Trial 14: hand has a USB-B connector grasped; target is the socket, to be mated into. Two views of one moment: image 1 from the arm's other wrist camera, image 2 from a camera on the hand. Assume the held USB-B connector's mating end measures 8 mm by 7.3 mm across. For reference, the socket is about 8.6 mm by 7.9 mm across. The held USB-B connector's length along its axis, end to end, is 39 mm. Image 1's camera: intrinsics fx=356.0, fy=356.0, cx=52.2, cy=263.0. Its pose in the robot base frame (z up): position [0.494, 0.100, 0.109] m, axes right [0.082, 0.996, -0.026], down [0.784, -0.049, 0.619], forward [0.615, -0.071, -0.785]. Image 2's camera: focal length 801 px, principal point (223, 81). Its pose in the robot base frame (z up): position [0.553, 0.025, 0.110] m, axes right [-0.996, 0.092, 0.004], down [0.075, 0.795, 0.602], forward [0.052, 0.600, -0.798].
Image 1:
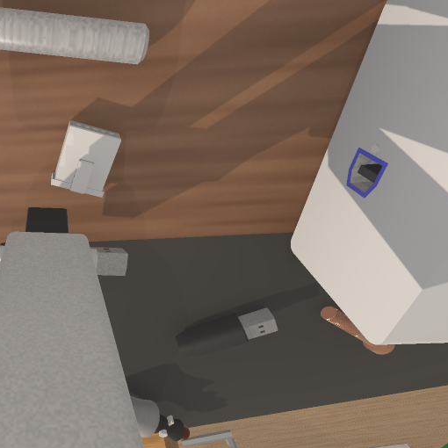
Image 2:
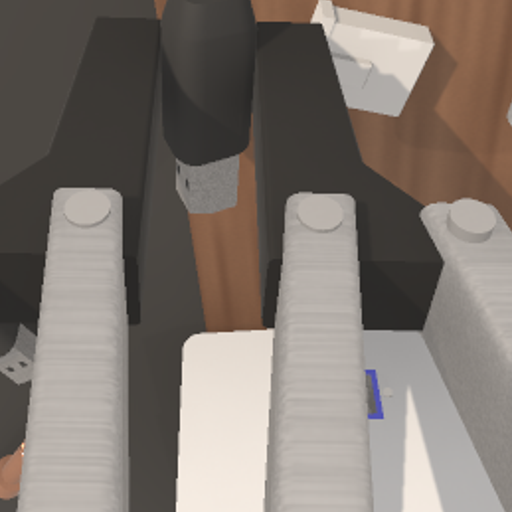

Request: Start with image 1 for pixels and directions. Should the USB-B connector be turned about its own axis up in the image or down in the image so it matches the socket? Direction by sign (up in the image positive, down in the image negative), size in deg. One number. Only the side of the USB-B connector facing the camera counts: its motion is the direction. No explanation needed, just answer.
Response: -24
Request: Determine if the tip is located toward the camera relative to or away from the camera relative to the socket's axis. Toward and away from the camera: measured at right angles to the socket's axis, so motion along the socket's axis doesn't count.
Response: Away
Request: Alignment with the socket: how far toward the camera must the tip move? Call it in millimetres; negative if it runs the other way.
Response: 11.4
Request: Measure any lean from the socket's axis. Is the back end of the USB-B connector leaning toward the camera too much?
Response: Yes
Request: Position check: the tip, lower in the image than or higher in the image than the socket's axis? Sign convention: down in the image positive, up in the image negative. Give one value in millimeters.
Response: 21.3
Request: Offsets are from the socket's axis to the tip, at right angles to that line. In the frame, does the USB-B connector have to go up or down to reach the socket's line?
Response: It has to go up in the frame.
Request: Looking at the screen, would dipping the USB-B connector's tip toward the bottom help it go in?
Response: No
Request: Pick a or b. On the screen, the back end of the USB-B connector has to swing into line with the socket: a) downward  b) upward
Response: a
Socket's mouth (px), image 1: (363, 173)
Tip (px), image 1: (124, 262)
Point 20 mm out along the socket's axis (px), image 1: (284, 178)
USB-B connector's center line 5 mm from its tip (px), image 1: (108, 261)
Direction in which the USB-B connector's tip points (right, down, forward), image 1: [1.00, 0.03, 0.03]
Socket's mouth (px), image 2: (354, 394)
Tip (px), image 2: (204, 195)
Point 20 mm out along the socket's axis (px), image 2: (355, 335)
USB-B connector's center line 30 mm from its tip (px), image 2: (208, 40)
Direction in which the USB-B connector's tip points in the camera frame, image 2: [-0.03, 0.78, 0.62]
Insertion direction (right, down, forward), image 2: [0.09, 0.79, 0.60]
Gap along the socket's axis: 61.5 mm
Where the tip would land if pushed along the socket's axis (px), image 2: (236, 410)
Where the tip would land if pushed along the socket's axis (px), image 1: (331, 252)
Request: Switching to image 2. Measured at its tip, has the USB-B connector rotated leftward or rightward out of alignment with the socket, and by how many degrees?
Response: Leftward, 7°
